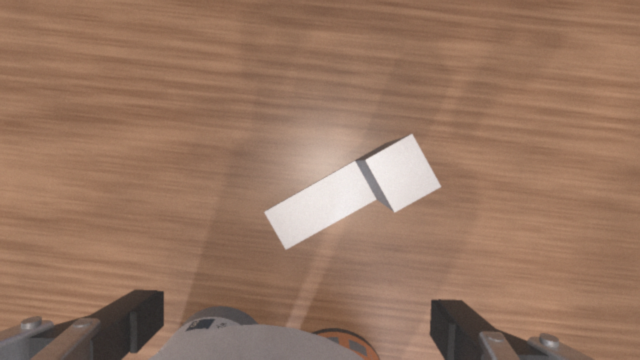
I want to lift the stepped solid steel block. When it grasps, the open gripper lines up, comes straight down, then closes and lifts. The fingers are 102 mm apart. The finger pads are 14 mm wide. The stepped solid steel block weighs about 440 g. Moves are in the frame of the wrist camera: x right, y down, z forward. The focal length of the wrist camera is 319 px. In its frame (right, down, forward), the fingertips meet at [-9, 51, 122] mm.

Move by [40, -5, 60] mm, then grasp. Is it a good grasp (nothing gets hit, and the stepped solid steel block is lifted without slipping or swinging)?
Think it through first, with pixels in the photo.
Open fingertips: [284, 258] and [463, 263]
Their height above the table: 23 mm
Way in: clear.
Between the pads: nothing. They close 13 mm short of it.
Answer: No

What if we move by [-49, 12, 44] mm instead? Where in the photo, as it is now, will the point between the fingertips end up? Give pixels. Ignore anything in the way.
[208, 300]

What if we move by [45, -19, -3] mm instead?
[415, 264]
